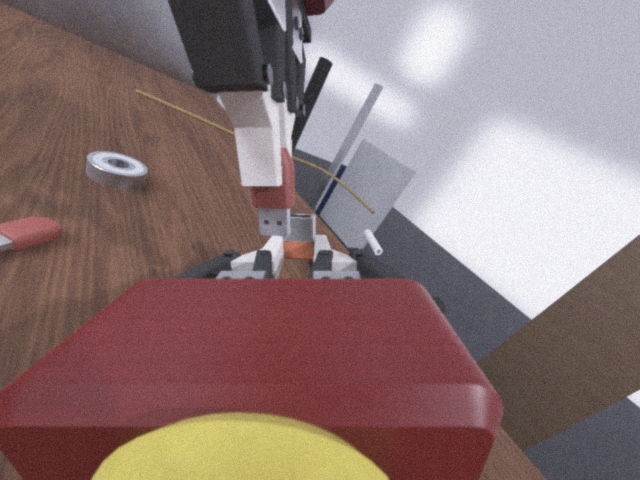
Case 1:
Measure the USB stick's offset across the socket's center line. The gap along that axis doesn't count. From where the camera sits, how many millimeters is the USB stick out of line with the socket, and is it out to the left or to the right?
11.4 mm, to the left
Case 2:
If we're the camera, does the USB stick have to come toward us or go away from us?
away from us
